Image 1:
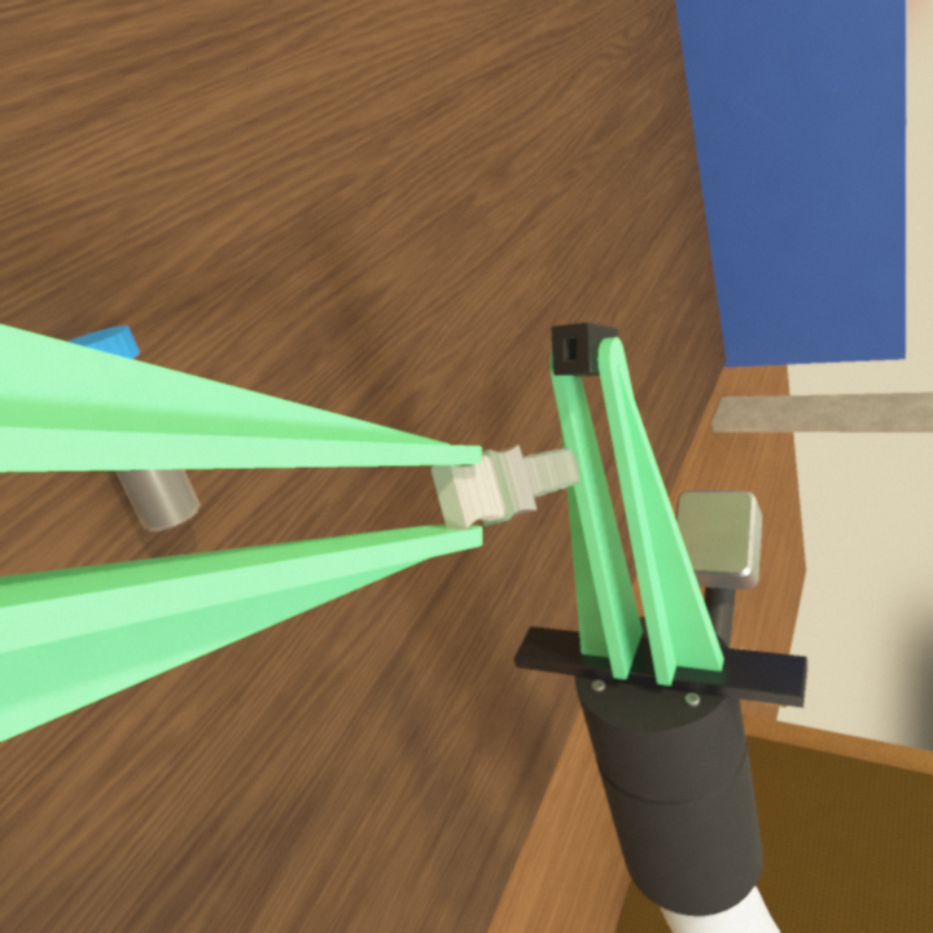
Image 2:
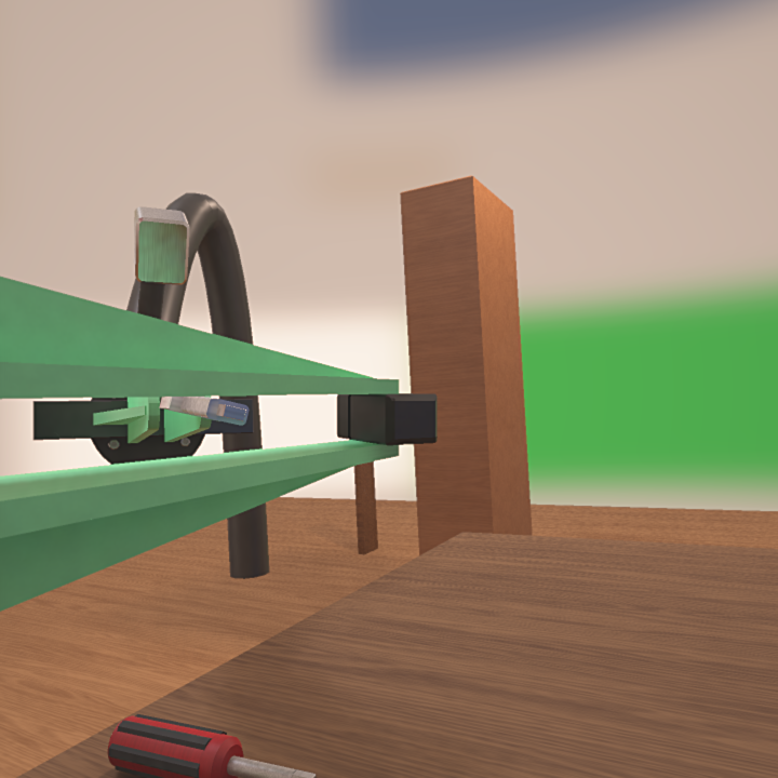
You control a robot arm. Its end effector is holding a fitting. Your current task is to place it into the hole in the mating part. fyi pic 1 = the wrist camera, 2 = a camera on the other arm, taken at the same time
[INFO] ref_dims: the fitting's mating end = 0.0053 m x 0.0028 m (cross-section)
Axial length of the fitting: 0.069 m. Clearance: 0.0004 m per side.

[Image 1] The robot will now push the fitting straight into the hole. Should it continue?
No. Twist the fitting 14° clockwise, as seen from its rear end. Move the fitting 32.1 mm toward the top of the picture. Then push it straight in.
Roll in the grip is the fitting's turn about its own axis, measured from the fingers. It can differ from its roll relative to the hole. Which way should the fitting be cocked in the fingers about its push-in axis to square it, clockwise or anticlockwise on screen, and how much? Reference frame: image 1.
clockwise, 14°
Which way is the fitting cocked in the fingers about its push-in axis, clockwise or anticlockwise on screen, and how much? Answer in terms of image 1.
anticlockwise, 14°
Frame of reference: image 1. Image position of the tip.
[573, 465]
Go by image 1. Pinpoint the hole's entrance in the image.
[570, 349]
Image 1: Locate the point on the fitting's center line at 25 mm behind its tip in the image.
[538, 474]
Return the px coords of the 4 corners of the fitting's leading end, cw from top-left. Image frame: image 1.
[566, 457], [575, 454], [581, 473], [571, 475]
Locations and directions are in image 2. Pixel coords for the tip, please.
[234, 413]
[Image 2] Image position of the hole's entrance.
[360, 415]
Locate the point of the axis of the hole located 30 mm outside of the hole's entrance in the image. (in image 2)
[314, 411]
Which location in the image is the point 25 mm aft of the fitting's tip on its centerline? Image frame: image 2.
[208, 408]
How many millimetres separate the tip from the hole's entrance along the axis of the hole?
4.0 mm
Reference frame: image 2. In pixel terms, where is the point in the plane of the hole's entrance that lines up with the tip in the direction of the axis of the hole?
[239, 413]
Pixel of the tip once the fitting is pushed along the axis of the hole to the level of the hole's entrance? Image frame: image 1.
[579, 463]
